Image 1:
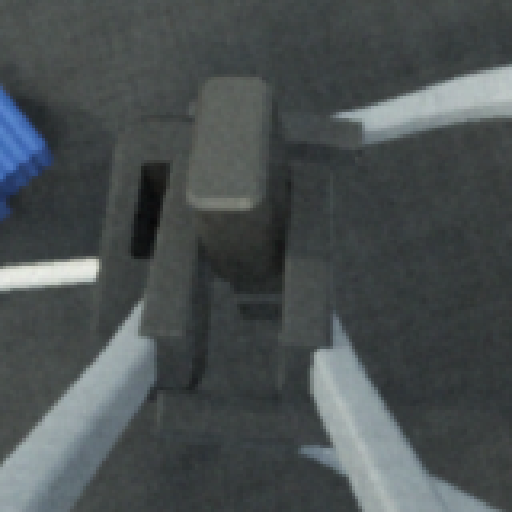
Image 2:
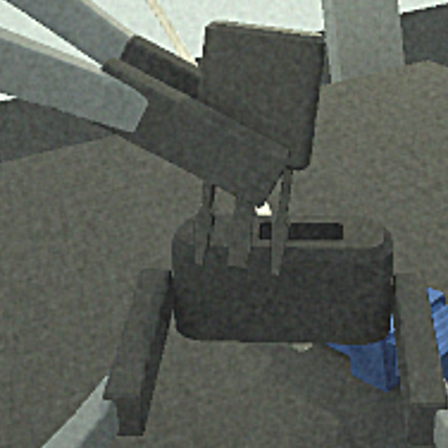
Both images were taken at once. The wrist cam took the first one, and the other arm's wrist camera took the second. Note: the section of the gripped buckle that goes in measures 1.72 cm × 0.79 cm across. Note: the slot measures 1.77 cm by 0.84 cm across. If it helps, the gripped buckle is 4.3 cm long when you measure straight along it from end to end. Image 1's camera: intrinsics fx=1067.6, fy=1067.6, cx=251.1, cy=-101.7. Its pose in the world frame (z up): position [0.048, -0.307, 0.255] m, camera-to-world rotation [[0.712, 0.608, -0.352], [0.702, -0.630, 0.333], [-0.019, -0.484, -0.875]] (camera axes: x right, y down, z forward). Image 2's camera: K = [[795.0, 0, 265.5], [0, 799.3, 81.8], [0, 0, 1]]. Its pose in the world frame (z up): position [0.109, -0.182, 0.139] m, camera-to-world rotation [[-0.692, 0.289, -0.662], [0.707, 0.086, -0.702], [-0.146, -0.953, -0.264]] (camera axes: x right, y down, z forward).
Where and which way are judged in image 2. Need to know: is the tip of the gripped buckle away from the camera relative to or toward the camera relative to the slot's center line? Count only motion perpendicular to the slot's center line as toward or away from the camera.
toward

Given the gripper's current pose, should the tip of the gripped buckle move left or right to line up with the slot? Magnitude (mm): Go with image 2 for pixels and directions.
right, 12.3 mm

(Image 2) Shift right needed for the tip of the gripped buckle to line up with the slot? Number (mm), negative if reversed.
12.3

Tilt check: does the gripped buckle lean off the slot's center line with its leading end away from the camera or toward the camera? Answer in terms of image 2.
toward

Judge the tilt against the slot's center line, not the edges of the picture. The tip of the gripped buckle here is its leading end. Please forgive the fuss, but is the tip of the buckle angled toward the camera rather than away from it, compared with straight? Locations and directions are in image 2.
Yes

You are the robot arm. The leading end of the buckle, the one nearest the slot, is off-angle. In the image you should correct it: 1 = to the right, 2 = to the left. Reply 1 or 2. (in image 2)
1
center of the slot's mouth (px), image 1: (159, 209)
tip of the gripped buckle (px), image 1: (269, 274)
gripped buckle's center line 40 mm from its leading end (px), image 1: (232, 146)
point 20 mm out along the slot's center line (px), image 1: (148, 164)
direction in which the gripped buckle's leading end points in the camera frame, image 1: [0.14, 0.69, 0.71]
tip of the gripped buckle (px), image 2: (238, 261)
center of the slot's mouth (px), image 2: (301, 231)
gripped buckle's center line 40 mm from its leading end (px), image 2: (265, 45)
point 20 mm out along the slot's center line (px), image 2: (300, 140)
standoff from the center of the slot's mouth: 3.6 mm
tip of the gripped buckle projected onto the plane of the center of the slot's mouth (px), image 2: (238, 279)
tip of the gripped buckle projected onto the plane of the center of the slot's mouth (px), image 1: (269, 281)

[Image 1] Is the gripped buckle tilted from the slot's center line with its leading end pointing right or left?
right
